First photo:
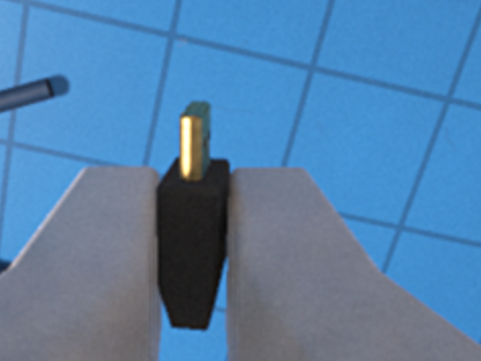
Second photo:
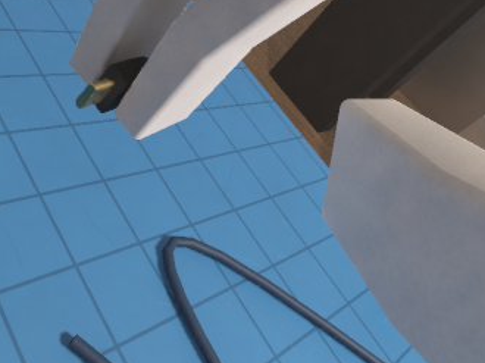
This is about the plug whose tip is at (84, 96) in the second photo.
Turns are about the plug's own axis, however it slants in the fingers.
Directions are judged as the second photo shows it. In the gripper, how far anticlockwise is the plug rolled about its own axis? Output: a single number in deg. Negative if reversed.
-9
